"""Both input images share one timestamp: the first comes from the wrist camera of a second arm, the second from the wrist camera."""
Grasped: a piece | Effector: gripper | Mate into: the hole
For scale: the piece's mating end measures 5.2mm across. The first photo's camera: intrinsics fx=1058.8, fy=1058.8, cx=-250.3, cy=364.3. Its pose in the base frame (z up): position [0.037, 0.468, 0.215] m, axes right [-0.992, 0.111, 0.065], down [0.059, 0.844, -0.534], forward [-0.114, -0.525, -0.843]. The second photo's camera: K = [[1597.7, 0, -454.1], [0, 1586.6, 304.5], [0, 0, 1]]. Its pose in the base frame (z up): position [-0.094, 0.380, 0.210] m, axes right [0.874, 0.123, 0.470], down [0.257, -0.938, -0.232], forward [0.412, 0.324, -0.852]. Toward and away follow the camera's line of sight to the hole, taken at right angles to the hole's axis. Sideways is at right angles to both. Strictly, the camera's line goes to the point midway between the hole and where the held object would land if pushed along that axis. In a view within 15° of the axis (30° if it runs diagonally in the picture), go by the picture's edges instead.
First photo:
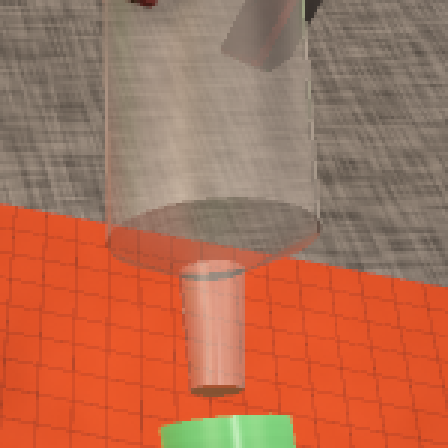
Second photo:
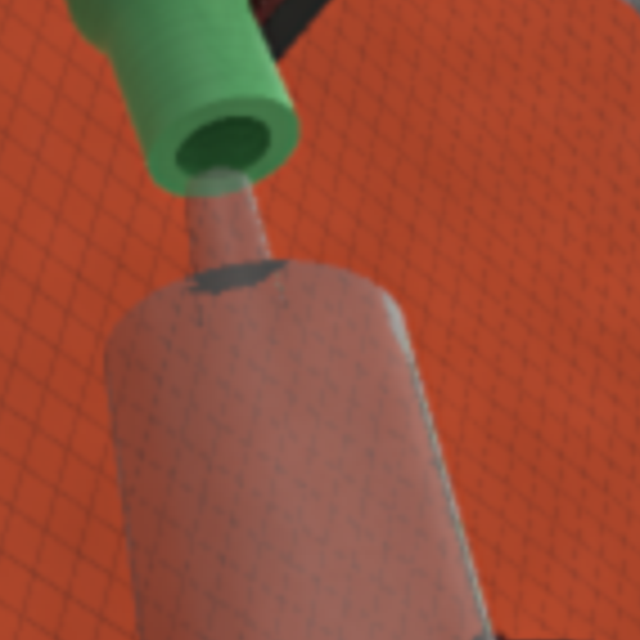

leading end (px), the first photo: [216, 391]
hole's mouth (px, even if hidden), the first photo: [224, 423]
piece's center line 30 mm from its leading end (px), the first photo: [202, 75]
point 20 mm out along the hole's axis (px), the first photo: [194, 194]
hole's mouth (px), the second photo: [223, 148]
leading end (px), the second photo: [216, 189]
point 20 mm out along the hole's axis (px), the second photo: [317, 385]
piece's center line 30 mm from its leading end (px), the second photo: [295, 578]
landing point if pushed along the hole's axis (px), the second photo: [204, 158]
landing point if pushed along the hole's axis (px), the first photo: [220, 425]
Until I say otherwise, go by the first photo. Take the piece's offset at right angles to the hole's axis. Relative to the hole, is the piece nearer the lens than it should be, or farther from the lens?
Farther
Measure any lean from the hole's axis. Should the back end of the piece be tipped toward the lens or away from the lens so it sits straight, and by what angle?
Toward the lens, 7°
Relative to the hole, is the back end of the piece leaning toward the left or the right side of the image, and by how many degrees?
Toward the right side, 4 degrees
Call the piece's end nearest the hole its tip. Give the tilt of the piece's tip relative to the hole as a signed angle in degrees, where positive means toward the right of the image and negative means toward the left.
-4°
